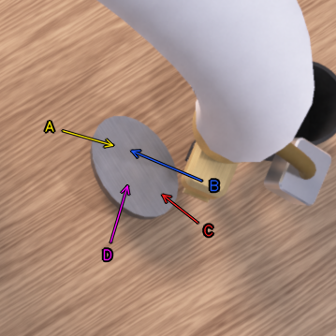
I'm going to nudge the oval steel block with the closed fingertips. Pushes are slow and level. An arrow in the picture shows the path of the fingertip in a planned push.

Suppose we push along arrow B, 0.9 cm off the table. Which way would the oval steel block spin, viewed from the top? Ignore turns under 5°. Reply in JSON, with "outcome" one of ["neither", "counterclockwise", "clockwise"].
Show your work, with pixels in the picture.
The push goes from [201, 180] to [131, 151].
In the picture, it goes mostly left.
The center of mass is at [132, 168].
The push's line passes above the center of mass.
Pushing left, above the center of mass, turns it counterclockwise.
Answer: {"outcome": "counterclockwise"}
